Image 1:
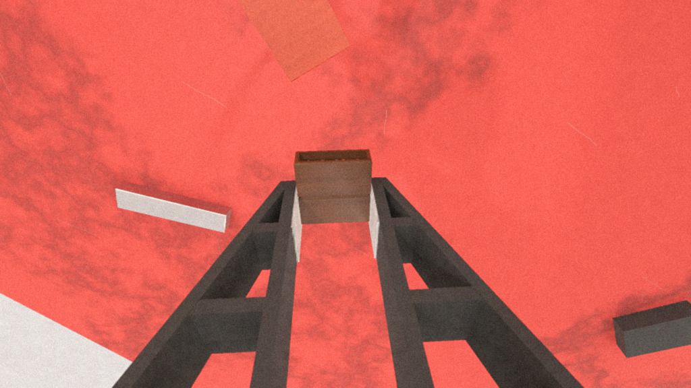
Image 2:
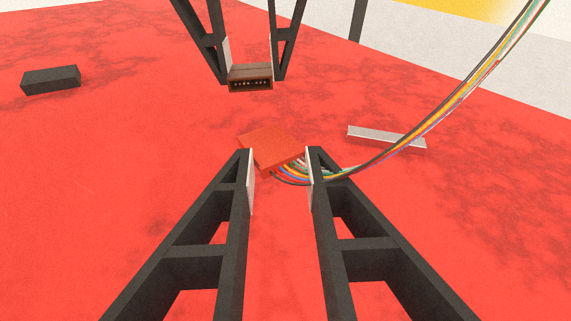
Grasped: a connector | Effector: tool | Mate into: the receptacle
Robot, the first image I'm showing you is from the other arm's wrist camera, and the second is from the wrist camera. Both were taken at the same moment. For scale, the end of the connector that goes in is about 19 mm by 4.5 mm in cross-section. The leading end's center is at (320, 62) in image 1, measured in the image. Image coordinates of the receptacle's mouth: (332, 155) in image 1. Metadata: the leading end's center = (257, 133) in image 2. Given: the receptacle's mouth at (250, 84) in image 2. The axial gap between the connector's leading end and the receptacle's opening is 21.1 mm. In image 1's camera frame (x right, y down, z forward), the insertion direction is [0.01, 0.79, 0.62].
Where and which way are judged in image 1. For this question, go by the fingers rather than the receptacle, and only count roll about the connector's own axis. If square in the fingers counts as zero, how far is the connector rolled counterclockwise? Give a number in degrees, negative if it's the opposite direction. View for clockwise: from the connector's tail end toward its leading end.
4
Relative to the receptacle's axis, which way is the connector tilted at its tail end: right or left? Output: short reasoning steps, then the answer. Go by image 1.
Leading end at (320, 62)
10 mm back along its center line: (300, 27)
If it were straight, that would be at (317, 22)
The difference has a component of 18.2 px left
At about 3.87 px/mm, that's 18.2 / 3.87 = 4.7 mm
Its tail end leans asin(4.7 / 10) = 28° that way, so its leading end points right
Answer: left
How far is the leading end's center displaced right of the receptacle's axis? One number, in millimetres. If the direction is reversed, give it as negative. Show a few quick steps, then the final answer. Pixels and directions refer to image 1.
Leading end at (320, 62), receptacle at (332, 155)
Gap along the axis ≈ 21.1 mm
Pushed straight in, it lands at (324, 132)
Its miss has a component of 7.7 px left
Scale that way ≈ 3.33 px/mm
Offset = 7.7 / 3.33 = 2.3 mm
Answer: -2.3
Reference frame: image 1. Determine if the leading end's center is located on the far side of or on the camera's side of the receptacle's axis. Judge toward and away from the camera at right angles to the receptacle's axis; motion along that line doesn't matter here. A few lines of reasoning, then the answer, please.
Image 1: leading end at (320, 62), receptacle at (332, 155)
Image 2: leading end at (257, 133), receptacle at (250, 84)
Let g be the gap along the axis, d the offset away from image 1's camera, and s the offset to the right in image 1
s ≈ -2.3 mm
In image 1 it looks 25.7 mm out along the axis: 0.86 g + 0.52 d + 0.01 s = 25.7
In image 2 it looks 19.9 mm out along the axis: 0.36 g + 0.88 d + 0.31 s = 19.9
Solving: g = 20.9 mm, d = 14.9 mm
Answer: far side
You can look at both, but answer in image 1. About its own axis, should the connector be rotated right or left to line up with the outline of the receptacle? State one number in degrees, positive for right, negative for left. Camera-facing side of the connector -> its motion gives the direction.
-2
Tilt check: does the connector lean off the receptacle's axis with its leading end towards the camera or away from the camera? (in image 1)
towards
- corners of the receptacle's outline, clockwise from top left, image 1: (299, 152), (365, 150), (367, 159), (298, 161)
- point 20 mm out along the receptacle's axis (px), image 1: (330, 84)
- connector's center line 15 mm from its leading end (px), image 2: (272, 150)
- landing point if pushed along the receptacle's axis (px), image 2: (259, 112)
